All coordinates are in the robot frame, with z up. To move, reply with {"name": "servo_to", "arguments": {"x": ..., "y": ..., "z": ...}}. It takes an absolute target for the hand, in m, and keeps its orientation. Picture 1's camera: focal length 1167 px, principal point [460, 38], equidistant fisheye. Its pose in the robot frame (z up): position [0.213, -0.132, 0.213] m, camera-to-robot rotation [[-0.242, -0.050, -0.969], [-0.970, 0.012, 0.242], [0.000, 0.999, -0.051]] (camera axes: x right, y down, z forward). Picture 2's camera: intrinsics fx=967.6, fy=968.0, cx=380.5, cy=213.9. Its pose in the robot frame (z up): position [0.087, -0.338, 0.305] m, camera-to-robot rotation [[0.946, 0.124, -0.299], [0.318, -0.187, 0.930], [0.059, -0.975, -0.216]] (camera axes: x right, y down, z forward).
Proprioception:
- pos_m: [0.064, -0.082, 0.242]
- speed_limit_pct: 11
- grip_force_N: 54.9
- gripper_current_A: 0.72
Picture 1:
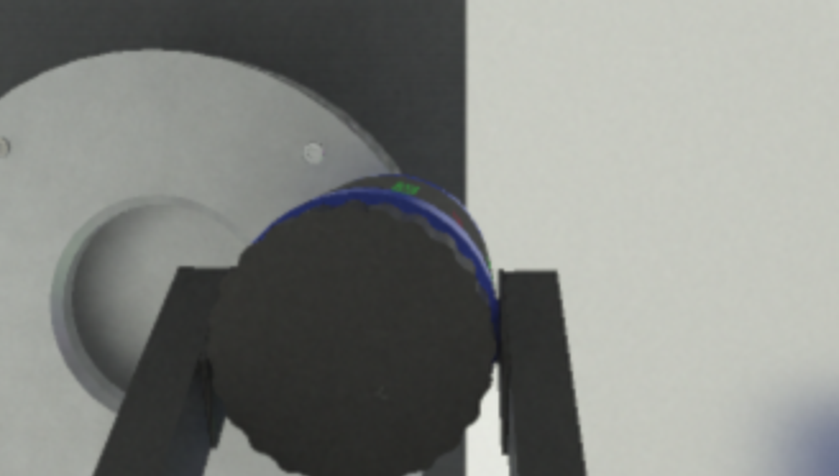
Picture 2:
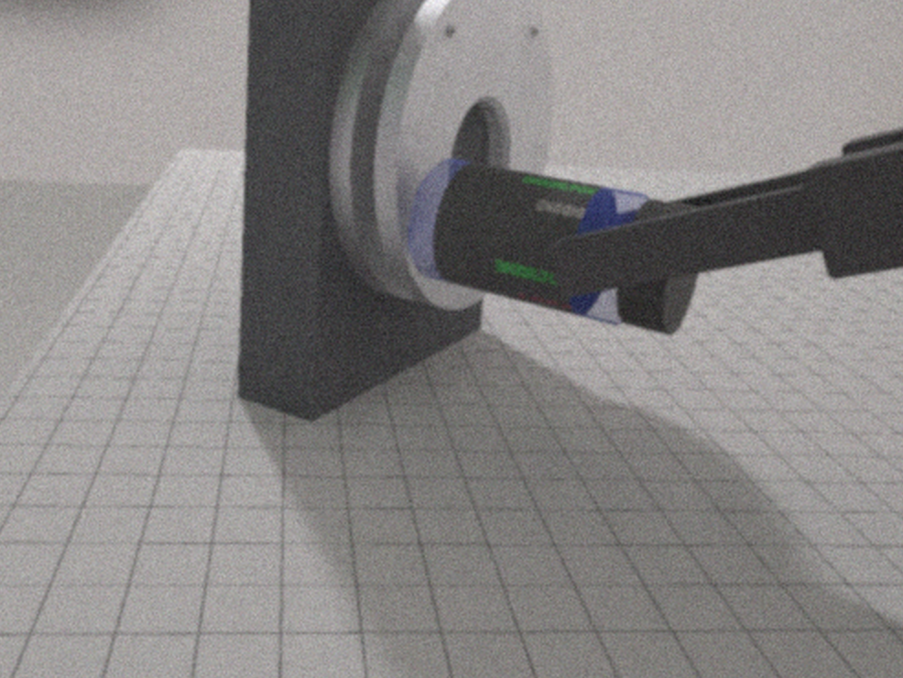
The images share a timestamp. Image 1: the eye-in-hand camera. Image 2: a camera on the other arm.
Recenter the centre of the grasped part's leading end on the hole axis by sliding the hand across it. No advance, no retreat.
{"name": "servo_to", "arguments": {"x": 0.075, "y": -0.040, "z": 0.252}}
